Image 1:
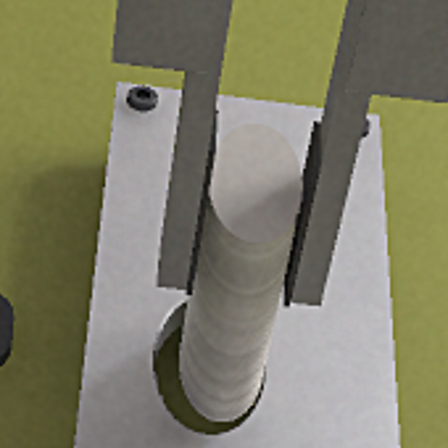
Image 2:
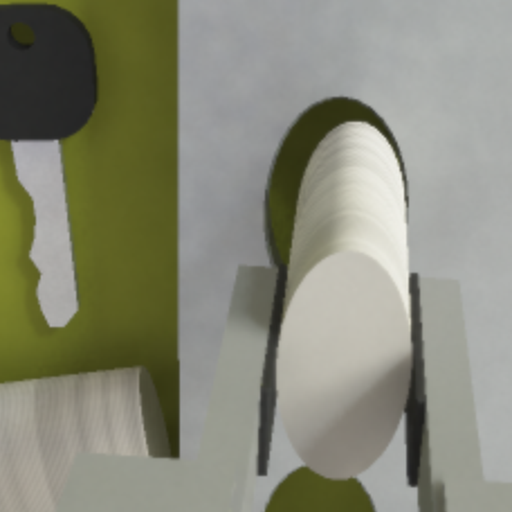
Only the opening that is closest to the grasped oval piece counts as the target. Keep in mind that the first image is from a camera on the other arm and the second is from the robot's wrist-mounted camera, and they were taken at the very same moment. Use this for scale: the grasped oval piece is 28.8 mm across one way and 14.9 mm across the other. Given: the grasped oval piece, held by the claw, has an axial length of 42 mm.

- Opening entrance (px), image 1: [209, 360]

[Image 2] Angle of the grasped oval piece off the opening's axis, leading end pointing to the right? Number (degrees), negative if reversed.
+1
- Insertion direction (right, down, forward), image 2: [0.04, -0.44, 0.90]
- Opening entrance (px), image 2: [335, 214]
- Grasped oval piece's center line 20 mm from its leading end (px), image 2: [347, 284]
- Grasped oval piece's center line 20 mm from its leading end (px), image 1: [237, 278]
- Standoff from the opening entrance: 1.2 mm
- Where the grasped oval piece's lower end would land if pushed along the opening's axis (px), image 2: [350, 218]
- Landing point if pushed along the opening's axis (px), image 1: [220, 364]
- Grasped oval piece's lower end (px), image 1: [221, 359]
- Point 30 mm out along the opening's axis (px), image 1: [235, 236]

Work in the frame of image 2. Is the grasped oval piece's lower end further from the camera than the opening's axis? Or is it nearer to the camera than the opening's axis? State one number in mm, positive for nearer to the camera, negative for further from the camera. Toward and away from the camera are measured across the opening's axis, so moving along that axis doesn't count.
-0.5
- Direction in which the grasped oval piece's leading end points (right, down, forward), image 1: [-0.09, 0.72, 0.69]
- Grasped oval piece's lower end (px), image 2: [350, 221]
